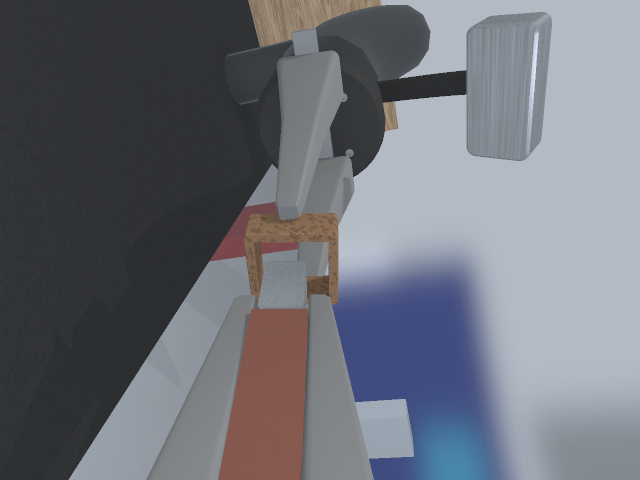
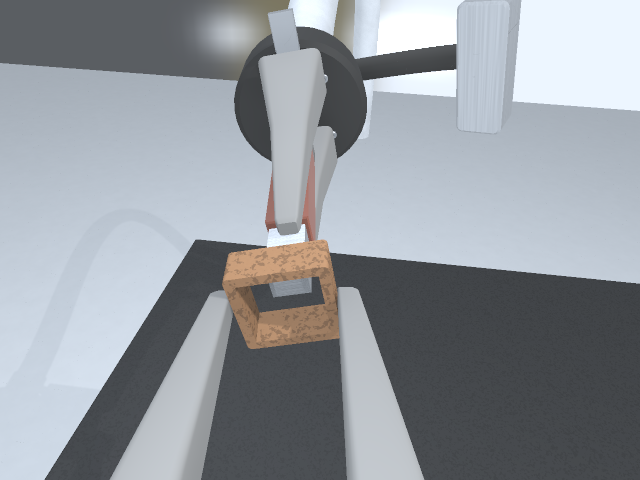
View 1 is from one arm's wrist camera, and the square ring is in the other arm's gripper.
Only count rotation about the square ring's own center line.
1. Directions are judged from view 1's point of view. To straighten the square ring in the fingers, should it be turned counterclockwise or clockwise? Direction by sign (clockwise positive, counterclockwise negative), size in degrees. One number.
-8
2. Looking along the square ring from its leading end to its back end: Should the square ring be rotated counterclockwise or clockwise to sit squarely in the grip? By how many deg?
Counterclockwise, 8°
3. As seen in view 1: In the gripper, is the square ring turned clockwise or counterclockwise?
Clockwise
